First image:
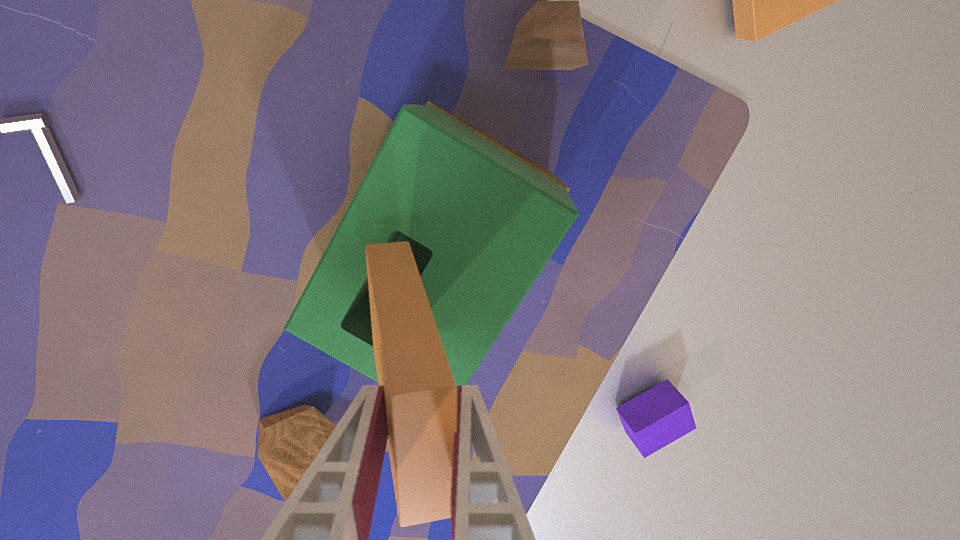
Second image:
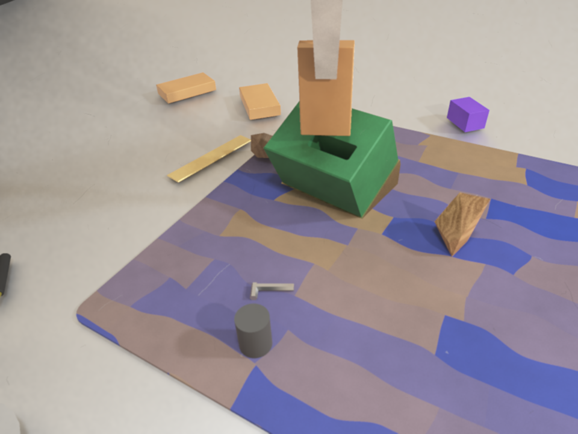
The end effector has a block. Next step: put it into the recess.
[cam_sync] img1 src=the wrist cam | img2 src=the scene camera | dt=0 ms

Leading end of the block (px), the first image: (390, 298)
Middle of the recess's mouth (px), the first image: (385, 290)
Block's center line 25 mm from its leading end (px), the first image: (399, 337)
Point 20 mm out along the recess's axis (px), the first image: (372, 308)
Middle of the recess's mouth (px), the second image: (331, 145)
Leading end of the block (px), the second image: (325, 130)
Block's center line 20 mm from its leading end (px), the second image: (325, 110)
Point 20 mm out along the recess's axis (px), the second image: (326, 131)
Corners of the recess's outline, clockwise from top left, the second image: (316, 131), (357, 146), (347, 160), (306, 145)
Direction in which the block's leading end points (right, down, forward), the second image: [0.05, 0.73, 0.68]
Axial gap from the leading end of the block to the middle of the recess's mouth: 15 mm
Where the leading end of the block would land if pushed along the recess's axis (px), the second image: (329, 141)
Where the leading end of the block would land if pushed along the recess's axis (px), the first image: (399, 285)

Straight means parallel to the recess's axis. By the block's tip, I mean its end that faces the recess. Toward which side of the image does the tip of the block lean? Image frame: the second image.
Left

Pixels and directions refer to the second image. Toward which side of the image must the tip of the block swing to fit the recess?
Right

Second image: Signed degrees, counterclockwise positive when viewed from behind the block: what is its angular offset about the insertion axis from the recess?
+31

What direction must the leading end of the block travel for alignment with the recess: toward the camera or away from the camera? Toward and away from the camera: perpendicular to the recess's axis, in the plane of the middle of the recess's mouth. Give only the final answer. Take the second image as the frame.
Toward

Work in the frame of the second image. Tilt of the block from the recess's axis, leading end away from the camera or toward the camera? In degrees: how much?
14° toward

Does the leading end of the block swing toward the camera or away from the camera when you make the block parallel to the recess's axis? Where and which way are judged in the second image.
Away
